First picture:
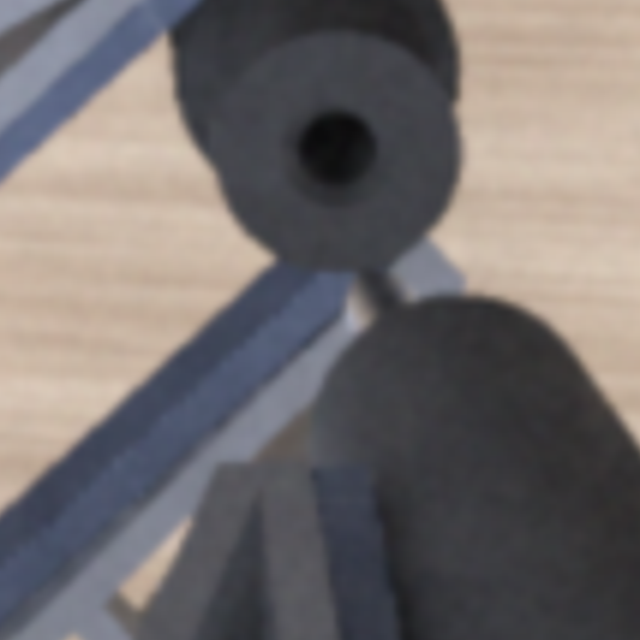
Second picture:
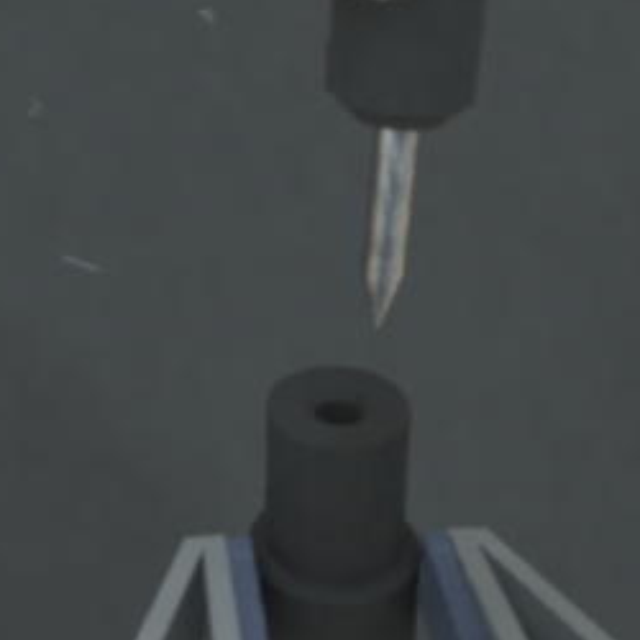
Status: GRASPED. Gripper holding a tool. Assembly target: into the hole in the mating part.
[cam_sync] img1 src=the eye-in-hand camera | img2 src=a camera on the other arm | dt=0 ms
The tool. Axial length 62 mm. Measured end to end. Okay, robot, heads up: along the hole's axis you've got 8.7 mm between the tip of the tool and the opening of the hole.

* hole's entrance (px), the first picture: [338, 153]
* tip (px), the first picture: [362, 273]
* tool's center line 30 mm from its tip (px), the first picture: [507, 527]
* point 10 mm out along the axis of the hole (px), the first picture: [354, 217]
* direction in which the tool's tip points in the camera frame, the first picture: [-0.10, -0.09, 0.99]
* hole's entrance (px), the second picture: [338, 406]
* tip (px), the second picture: [376, 326]
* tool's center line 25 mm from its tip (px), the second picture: [406, 29]
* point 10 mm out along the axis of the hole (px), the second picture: [341, 303]
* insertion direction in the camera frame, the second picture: [0.02, 0.92, 0.40]
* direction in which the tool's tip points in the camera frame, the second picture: [-0.04, 0.95, 0.32]
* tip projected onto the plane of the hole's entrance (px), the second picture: [372, 417]
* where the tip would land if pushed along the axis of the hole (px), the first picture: [347, 214]
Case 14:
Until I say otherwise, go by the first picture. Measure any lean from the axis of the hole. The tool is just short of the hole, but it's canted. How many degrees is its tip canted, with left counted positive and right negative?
+6°
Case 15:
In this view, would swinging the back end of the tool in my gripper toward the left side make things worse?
No
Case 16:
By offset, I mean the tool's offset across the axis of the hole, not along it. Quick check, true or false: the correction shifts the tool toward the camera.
True
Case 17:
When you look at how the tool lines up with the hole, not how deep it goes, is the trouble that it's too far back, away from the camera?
Yes
